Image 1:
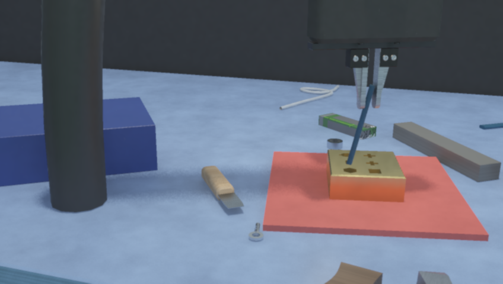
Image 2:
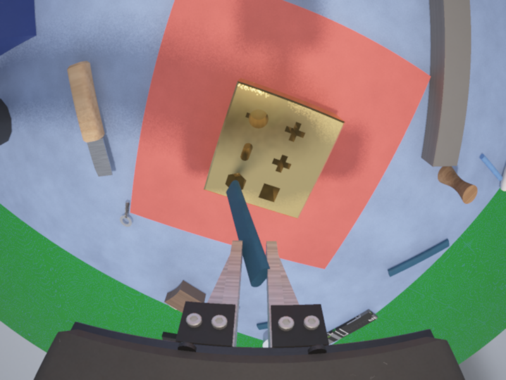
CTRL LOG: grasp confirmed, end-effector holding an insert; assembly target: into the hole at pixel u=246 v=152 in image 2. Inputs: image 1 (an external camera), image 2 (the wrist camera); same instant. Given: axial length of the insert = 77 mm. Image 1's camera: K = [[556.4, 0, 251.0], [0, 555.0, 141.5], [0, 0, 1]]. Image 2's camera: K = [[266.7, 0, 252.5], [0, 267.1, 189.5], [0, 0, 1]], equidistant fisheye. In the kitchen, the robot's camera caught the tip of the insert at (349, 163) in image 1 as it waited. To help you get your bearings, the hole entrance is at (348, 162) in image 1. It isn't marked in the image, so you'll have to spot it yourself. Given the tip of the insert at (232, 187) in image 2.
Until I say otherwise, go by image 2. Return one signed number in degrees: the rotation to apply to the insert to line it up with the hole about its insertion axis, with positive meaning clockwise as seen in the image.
-13
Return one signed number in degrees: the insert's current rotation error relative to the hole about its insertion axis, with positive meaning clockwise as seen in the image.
13
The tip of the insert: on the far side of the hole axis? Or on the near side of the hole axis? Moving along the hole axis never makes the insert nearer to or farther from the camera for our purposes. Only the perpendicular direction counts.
far side
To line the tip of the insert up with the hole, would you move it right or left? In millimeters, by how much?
5 mm right
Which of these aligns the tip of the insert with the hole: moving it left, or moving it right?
right
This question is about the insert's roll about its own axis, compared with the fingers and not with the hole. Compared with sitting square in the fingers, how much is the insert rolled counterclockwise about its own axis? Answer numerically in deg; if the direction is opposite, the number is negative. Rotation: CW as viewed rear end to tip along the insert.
-32
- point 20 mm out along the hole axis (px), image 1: (349, 143)
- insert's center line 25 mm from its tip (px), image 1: (356, 138)
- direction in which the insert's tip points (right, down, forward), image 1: [-0.23, 0.94, 0.25]
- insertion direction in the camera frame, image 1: [-0.01, 0.95, 0.31]
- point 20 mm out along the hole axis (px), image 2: (244, 164)
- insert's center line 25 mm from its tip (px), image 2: (239, 208)
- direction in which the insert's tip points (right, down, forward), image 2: [-0.21, -0.47, 0.86]
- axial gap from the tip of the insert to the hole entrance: 7 mm
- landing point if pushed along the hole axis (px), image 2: (233, 182)
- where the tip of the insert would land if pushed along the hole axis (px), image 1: (348, 170)
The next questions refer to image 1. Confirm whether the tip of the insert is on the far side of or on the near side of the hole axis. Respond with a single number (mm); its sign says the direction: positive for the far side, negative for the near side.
-23
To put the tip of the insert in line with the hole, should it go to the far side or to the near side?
far side
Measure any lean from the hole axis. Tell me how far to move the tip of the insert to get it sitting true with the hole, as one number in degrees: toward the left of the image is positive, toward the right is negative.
-12°
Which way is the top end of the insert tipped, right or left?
It's tipped right.
